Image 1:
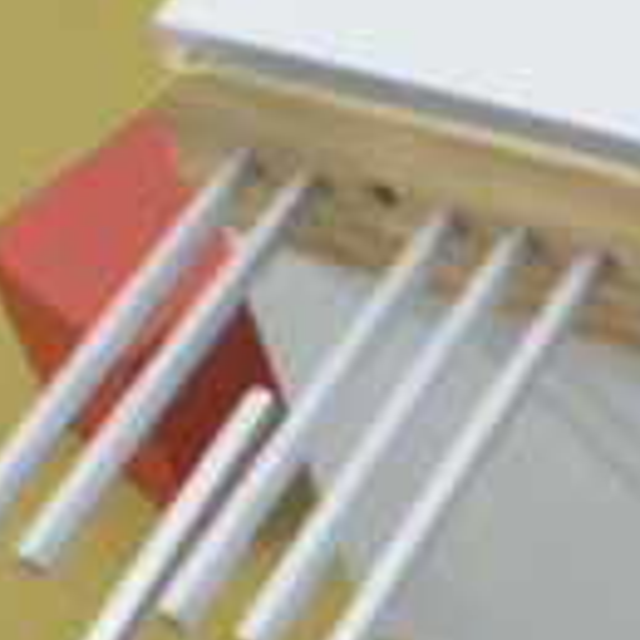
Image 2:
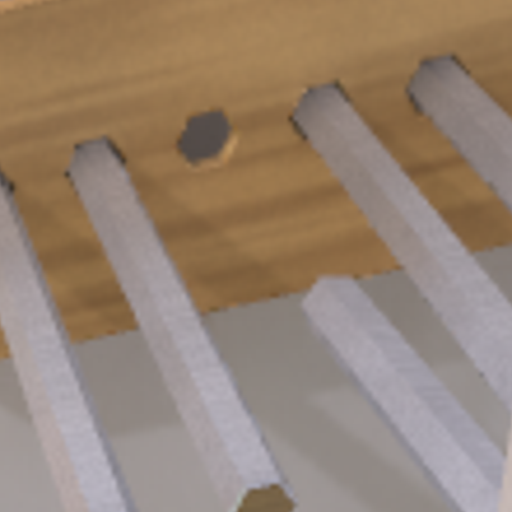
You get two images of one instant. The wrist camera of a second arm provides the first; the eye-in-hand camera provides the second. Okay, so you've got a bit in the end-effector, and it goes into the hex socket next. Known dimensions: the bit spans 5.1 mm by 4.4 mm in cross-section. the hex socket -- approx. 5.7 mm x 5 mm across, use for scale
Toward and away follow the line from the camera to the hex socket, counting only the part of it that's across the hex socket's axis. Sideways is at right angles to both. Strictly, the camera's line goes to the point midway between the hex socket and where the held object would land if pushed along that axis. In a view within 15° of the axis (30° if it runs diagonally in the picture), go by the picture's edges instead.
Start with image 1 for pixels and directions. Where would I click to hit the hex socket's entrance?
(380, 199)
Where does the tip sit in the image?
(265, 401)
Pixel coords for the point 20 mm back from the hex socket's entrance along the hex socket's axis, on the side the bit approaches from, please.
(303, 303)
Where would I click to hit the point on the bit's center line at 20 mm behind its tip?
(186, 520)
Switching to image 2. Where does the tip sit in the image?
(328, 301)
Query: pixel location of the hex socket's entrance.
(207, 140)
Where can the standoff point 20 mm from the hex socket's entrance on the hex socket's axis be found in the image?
(256, 218)
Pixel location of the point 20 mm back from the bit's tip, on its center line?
(408, 398)
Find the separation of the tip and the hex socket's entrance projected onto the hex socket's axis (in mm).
34.4
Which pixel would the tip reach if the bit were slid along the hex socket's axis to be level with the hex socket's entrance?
(235, 156)
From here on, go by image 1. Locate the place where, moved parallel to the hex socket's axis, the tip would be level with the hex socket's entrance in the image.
(400, 215)
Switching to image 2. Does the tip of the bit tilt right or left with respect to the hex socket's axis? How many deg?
2° left
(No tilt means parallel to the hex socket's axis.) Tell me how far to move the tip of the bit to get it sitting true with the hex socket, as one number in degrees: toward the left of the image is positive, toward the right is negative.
-2°
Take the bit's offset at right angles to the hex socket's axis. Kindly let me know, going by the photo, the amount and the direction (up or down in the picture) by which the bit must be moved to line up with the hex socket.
Up, 1.6 mm
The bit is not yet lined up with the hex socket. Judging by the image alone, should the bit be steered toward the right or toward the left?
Toward the left
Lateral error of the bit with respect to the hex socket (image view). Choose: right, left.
Right
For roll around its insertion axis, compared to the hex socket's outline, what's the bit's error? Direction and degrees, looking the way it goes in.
Clockwise 12°
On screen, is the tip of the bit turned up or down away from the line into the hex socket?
down
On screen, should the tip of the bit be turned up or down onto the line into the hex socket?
up
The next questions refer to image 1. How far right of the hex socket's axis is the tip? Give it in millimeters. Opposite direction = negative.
3.5
